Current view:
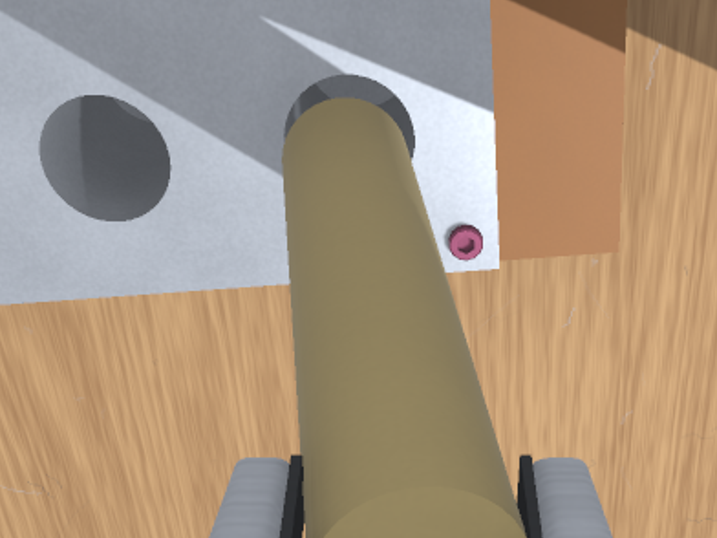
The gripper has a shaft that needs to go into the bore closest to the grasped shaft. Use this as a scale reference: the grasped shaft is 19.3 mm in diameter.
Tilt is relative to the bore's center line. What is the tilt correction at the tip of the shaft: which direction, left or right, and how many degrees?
Right, 6°
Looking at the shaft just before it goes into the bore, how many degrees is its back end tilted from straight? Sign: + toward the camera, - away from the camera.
+2°
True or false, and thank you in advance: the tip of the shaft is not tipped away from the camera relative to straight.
False
